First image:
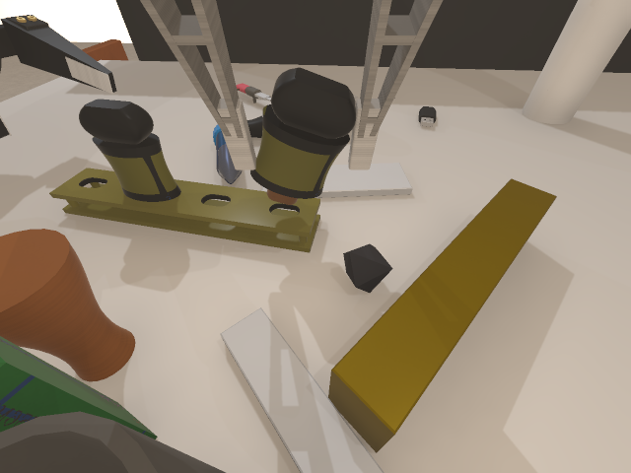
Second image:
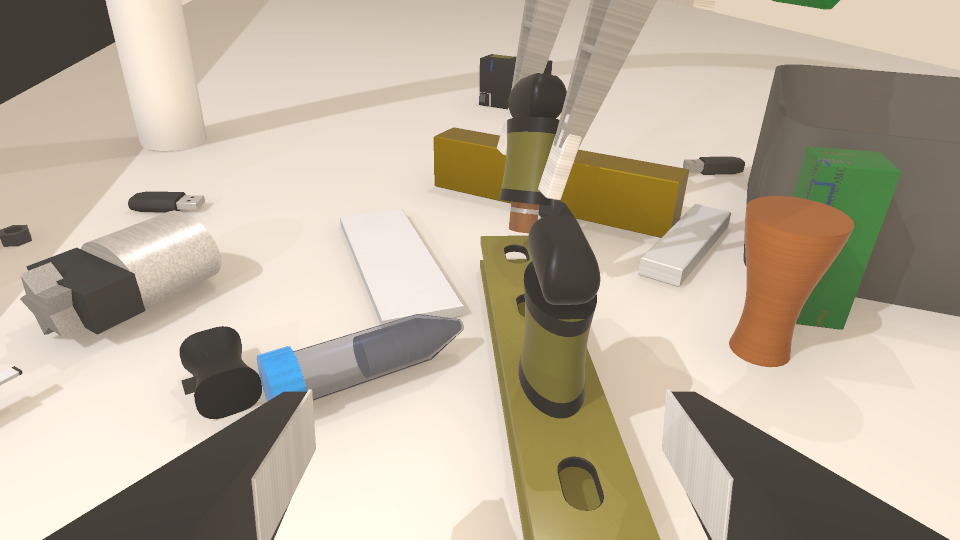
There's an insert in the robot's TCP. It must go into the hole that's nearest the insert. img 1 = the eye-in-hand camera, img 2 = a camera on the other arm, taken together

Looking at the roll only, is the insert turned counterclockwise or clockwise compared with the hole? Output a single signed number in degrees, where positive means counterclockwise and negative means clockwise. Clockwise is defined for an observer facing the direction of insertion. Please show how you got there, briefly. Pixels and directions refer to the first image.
Across its lower end, its midline runs from [267, 192] to [295, 200]
Matched to the hole, that would run from [268, 190] to [295, 202]
So it's rolled about 11° counterclockwise
=> 11

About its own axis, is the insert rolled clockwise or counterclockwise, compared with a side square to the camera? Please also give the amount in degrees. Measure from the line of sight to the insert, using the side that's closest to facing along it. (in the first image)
counterclockwise, 8°

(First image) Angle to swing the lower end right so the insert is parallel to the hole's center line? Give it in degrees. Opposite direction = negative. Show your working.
Lower end at [281, 196]
50 mm back along its center line: [308, 124]
If it were straight, that would be at [272, 108]
The difference has a component of 32.9 px right
At about 2.24 px/mm, that's 32.9 / 2.24 = 14.7 mm
Its tail end leans asin(14.7 / 50) = 17° that way, so its lower end points left
=> 17

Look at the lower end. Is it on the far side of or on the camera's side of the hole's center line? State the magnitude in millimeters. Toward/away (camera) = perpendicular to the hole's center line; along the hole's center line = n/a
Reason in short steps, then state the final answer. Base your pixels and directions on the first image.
The first image: lower end at [281, 196], hole at [284, 209]
The second image: lower end at [522, 231], hole at [516, 253]
Let g be the gap along the axis, d the offset away from the first image's camera, and s the offset to the right in the first image
s ≈ -0.7 mm
In the first image it looks 7.7 mm out along the axis: 0.77 g + 0.64 d = 7.7
In the second image it looks 10.4 mm out along the axis: 0.89 g - 0.23 d + 0.4 s = 10.4
Solving: g = 11.5 mm, d = -1.8 mm
=> camera's side, 1.8 mm

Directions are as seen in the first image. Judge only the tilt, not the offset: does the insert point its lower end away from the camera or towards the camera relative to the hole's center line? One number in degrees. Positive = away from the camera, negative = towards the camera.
14

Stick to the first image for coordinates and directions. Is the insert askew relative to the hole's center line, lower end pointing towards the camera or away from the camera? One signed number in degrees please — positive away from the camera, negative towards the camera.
14
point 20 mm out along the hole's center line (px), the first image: [281, 182]
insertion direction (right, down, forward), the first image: [0.00, 0.70, 0.71]
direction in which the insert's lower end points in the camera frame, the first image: [-0.32, 0.52, 0.79]
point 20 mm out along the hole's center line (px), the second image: [518, 215]
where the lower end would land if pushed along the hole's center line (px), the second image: [520, 253]
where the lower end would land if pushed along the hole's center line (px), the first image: [283, 212]
